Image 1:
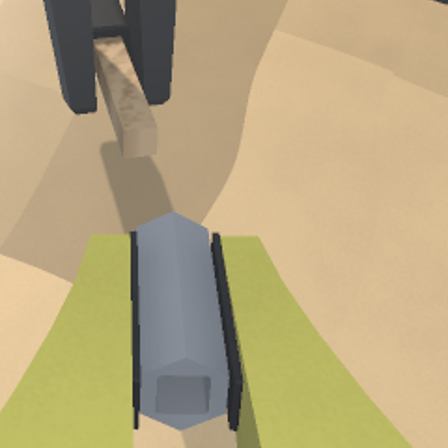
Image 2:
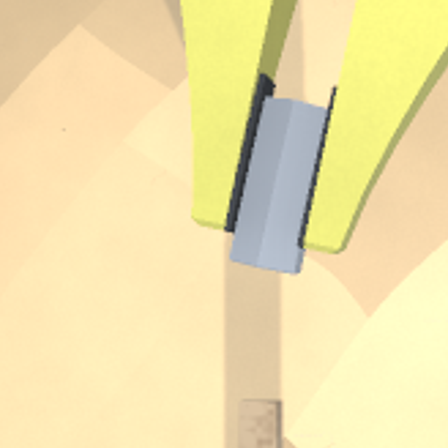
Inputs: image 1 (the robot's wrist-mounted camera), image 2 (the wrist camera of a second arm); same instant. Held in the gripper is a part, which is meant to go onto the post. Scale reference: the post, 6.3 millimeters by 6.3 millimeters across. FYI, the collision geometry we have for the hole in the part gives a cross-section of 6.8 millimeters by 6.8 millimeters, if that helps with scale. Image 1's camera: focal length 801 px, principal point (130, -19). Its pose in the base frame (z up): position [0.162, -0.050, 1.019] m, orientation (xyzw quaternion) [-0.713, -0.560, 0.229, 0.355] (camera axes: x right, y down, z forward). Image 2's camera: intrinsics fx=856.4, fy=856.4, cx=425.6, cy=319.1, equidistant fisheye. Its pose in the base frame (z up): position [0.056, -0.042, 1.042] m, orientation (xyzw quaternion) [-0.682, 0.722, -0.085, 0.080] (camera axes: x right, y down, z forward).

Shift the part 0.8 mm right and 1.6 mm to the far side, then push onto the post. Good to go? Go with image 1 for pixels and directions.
Not yet. That move goes the wrong way. Tilt the part's tail end 10.3 degrees right and 9.2 degrees to the far side, pivoting on its leading end. Shift the part 0.8 mm right and 1.6 mm to the near side. Then push it straight on.
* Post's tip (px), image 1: (140, 143)
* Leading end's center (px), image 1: (171, 242)
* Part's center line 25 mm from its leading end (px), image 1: (181, 377)
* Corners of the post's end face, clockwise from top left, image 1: (123, 131), (158, 127), (156, 154), (122, 159)
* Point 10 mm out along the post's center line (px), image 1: (154, 181)
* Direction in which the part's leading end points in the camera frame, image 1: [-0.01, -0.39, 0.92]
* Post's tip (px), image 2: (260, 400)
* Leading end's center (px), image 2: (264, 267)
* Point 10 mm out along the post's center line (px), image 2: (260, 340)
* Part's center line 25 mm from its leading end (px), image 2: (297, 121)
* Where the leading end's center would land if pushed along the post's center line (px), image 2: (264, 400)
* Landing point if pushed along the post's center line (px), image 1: (138, 150)
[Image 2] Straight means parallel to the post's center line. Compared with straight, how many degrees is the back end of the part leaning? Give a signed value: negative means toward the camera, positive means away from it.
-8.0°
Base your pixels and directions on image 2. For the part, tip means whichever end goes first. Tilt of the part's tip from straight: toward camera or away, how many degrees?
Away, 8.0°
